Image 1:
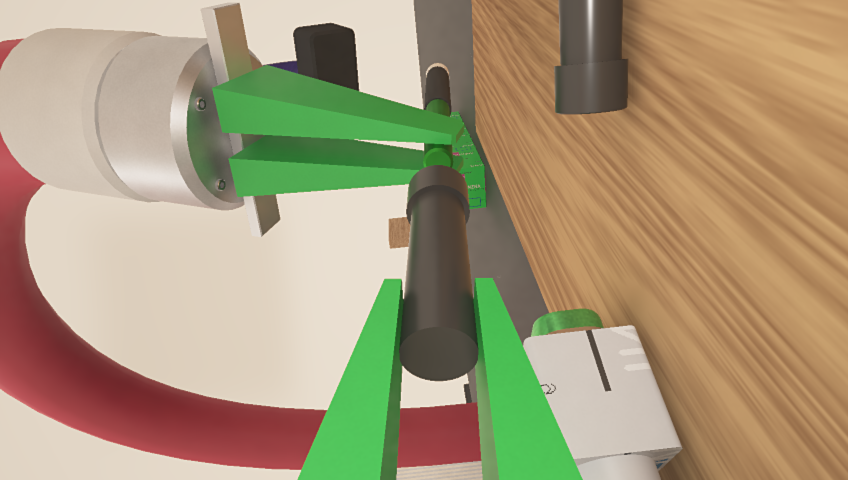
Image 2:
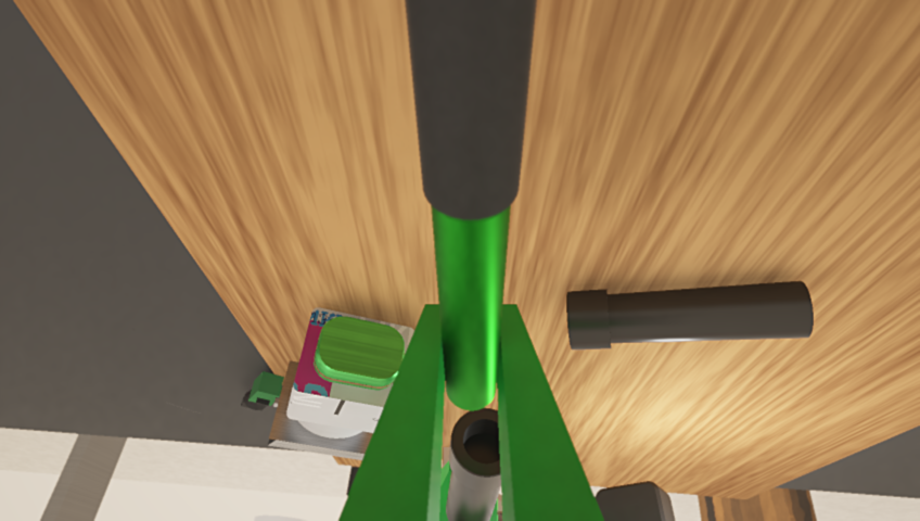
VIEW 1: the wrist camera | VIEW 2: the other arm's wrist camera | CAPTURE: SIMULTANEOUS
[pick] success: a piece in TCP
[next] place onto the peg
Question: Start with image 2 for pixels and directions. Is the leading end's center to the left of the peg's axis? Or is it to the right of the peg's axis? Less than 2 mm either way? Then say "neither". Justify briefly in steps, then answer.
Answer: Leading end at (485, 440), peg at (470, 388)
Gap along the axis ≈ 30.9 mm
Pushed straight on, it lands at (488, 389)
Its miss has a component of 17.9 px to the right
Scale that way ≈ 4.57 px/mm
Offset = 17.9 / 4.57 = 3.9 mm
Answer: right
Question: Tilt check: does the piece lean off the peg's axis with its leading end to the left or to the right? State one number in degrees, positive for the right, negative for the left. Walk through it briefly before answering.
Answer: Leading end at (485, 440)
50 mm back along its center line: (472, 495)
If it were straight, that would be at (482, 495)
The difference has a component of 10.5 px to the left
At about 3.01 px/mm, that's 10.5 / 3.01 = 3.5 mm
Its back end leans asin(3.5 / 50) = 4° that way, so its leading end points to the right
Answer: +4
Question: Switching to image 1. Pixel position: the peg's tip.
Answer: (438, 163)
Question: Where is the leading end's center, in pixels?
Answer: (437, 191)
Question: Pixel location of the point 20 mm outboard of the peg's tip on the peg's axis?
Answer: (438, 187)
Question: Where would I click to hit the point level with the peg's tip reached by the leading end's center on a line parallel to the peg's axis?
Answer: (437, 152)
